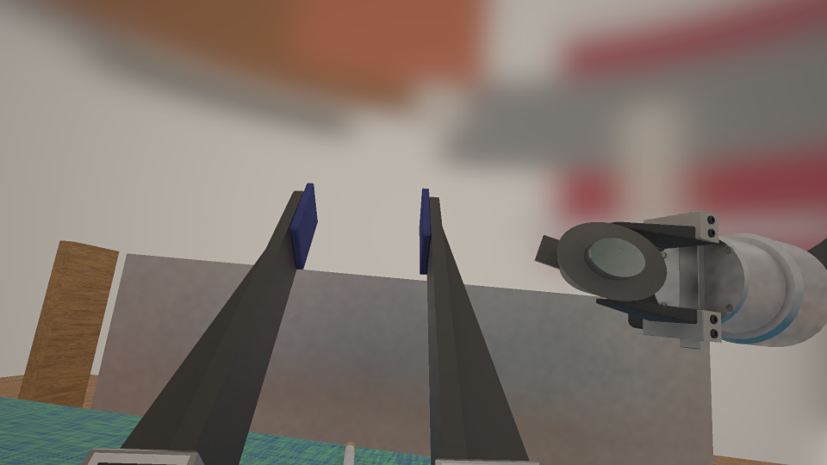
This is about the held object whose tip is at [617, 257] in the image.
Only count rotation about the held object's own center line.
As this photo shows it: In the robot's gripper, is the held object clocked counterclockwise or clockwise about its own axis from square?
Clockwise
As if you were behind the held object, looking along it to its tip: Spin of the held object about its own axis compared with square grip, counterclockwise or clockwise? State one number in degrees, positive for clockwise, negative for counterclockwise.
-16
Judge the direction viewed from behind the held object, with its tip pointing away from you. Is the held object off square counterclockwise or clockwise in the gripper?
Counterclockwise
